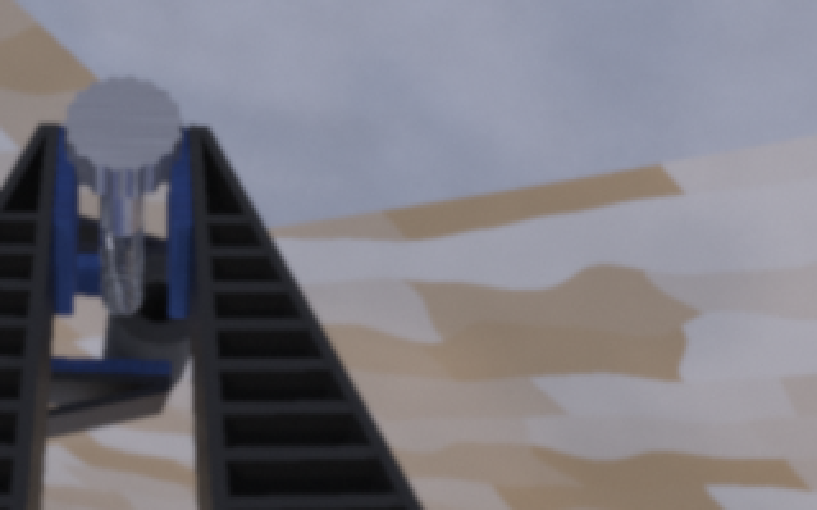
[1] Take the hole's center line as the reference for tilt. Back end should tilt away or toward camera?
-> toward

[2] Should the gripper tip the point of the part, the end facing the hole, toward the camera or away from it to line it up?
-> Away from it

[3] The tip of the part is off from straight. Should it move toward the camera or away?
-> away

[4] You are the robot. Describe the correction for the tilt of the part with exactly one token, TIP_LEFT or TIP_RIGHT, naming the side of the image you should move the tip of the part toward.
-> TIP_LEFT

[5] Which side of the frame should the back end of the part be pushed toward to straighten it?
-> Right

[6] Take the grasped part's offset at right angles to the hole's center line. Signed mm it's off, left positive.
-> 5.3 mm

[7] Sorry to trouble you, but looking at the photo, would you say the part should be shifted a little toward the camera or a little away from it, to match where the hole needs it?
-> away

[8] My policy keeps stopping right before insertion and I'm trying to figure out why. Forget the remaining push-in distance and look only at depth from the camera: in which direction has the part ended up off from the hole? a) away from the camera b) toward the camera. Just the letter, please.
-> b
